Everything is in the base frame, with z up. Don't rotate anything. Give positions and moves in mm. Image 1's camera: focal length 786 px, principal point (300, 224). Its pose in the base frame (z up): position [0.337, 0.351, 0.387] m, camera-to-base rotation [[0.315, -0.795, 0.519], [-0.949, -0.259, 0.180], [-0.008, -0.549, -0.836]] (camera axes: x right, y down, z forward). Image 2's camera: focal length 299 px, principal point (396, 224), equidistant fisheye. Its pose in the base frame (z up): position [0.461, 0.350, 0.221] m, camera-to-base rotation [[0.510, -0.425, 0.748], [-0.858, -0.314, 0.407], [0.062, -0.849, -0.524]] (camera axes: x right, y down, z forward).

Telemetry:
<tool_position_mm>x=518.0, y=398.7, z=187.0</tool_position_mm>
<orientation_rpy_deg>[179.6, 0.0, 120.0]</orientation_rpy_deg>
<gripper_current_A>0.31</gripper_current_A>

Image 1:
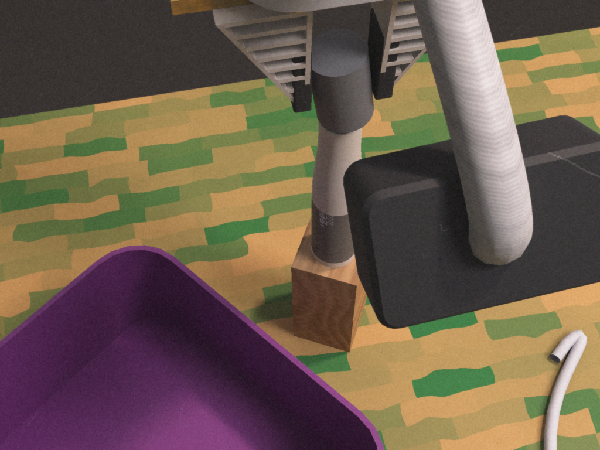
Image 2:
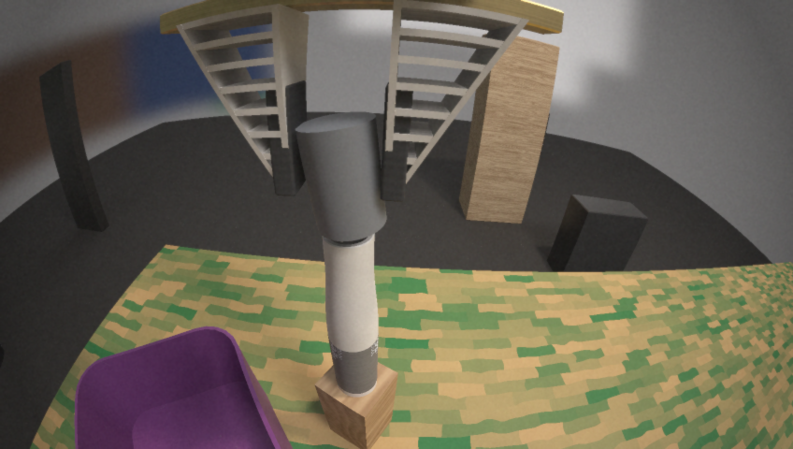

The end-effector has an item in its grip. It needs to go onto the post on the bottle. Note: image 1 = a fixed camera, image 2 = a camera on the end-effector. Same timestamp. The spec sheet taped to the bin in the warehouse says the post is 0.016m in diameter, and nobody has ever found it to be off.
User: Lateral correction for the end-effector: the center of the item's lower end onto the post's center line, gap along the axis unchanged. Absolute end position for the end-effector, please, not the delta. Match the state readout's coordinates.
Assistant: x=517.7, y=400.1, z=187.0
